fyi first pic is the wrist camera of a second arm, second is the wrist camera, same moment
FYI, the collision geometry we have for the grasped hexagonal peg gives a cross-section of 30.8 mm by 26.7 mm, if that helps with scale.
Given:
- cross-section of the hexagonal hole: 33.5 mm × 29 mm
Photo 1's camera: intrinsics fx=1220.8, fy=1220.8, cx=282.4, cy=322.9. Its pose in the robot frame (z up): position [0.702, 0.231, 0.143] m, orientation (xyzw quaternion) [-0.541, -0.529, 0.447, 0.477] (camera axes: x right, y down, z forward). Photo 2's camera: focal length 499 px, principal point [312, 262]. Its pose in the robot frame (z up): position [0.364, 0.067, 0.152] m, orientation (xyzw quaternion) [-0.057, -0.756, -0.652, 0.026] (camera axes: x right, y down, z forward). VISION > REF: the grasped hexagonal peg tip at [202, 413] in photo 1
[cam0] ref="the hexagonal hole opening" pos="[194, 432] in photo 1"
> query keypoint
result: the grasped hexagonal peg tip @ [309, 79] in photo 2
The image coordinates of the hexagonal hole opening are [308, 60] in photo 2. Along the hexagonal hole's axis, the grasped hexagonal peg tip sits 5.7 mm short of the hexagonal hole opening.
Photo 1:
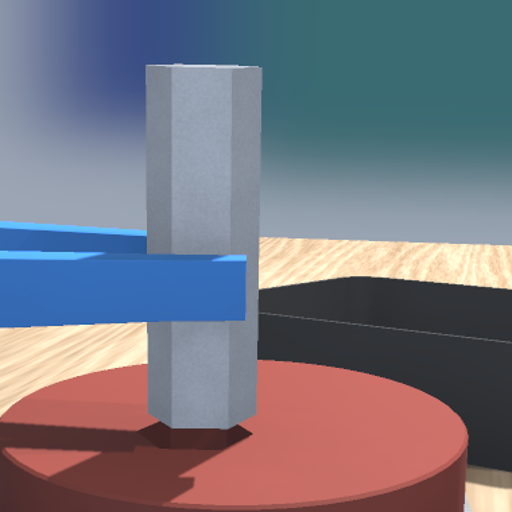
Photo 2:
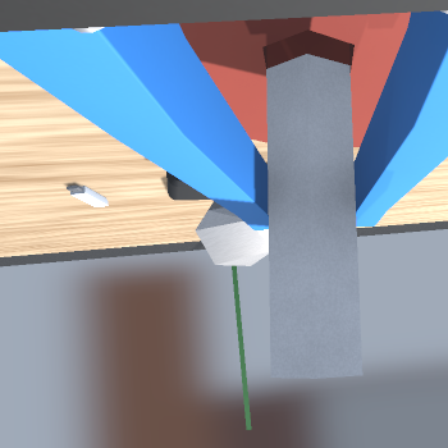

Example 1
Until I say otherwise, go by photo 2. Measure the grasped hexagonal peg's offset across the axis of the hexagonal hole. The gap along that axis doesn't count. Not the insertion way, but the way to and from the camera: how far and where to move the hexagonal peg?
2.0 mm closer to the camera
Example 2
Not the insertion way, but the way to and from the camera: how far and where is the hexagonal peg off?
2.0 mm too far from the camera
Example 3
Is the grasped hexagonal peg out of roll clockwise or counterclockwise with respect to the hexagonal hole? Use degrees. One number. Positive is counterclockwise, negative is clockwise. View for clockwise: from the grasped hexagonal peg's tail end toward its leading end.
2.1
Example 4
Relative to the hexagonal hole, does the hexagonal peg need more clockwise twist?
Yes.
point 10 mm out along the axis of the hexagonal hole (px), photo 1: [195, 398]
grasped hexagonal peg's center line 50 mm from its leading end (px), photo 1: [203, 239]
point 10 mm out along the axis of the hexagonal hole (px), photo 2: [309, 88]
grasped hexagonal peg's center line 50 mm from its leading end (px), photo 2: [313, 225]
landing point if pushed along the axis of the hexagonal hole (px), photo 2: [308, 63]
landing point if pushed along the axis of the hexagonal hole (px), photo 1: [202, 432]
